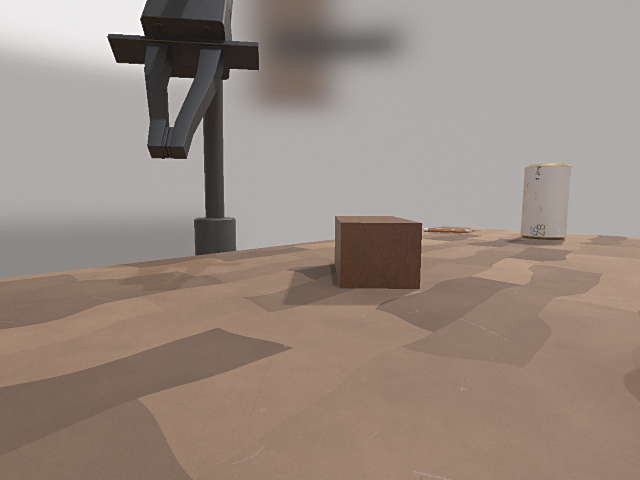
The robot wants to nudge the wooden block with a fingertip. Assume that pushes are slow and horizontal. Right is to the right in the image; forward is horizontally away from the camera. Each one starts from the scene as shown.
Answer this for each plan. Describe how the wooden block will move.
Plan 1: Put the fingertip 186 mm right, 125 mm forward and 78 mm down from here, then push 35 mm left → It slides, and turns counterclockwise by about 20° (seen from above).
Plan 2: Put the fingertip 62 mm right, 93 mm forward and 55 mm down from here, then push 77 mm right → It slides, and turns clockwise by about 30° (seen from above).
